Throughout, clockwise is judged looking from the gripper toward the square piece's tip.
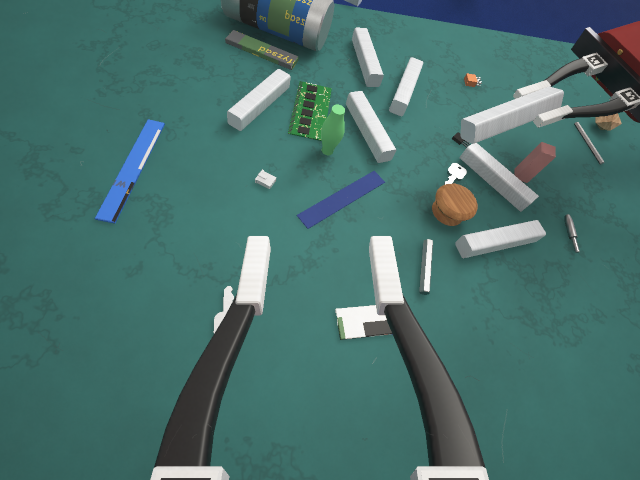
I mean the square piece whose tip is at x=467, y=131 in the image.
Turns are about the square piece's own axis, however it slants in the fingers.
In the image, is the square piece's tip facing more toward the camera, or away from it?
toward
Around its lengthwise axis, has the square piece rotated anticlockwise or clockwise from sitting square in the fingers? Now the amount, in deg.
28 deg clockwise
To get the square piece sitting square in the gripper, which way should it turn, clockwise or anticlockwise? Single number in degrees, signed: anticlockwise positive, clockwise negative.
28
